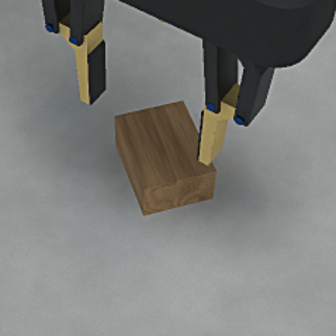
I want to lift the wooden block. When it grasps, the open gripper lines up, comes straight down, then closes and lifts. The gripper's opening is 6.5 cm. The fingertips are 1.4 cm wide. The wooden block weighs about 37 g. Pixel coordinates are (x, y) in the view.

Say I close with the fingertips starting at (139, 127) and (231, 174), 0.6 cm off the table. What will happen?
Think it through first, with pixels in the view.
Way in: a finger hits the wooden block at (132, 112).
Answer: A finger hits the wooden block on the way in.
